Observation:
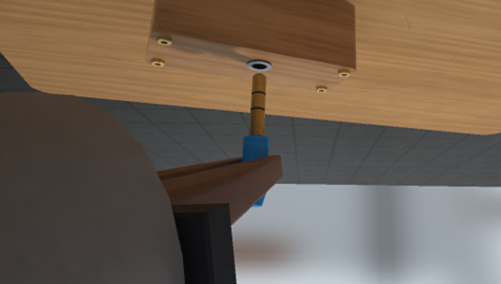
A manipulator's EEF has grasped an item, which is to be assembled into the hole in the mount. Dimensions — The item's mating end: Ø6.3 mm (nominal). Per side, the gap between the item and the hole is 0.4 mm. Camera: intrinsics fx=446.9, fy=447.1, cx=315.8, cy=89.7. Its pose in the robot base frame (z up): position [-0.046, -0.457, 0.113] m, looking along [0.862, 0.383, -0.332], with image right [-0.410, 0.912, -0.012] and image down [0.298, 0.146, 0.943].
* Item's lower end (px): (259, 75)
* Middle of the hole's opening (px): (259, 66)
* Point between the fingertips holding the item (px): (260, 166)
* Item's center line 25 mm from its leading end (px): (256, 127)
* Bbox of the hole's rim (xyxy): [251, 63, 267, 69]
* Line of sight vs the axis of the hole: 68 deg
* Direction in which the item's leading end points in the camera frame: [0.00, -0.93, 0.37]
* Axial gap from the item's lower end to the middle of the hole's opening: 4 mm
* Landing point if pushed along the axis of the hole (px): (260, 66)
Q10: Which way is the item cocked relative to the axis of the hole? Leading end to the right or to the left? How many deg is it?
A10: 0 deg
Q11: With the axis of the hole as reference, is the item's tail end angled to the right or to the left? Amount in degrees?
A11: 0 deg
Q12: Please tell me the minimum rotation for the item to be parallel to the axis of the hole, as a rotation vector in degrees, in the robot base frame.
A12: [0, 2, 0]
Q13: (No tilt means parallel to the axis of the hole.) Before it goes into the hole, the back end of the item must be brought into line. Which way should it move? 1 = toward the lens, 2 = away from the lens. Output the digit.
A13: 2
